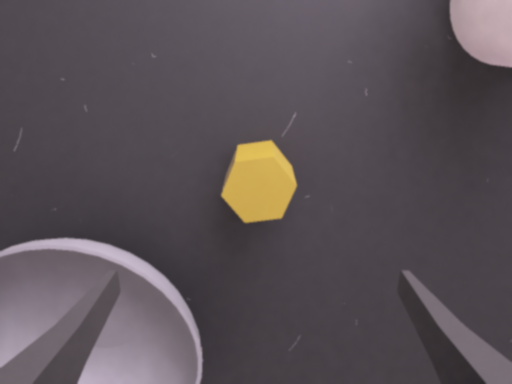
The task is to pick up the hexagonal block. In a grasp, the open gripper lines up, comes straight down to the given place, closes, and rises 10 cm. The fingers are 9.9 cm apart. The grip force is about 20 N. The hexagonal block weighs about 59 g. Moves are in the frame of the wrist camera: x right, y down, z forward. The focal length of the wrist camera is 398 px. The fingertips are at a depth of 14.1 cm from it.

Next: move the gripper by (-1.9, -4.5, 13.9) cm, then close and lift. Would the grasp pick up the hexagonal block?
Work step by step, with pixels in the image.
Open fingertips: (159, 172) and (300, 172)
Their height above the table: 1.6 cm
Way in: clear.
The fingers overlap it by 2.5 cm from their tips.
Width at the pads: 4.6 cm
Once gripped, the pads press on it about 10° from head-on.
Weight: about 59 g
Center of mass: (258, 179), 0.4 cm horizontally from the middle of where it's gripped
The pads can hold that.
Answer: Yes.
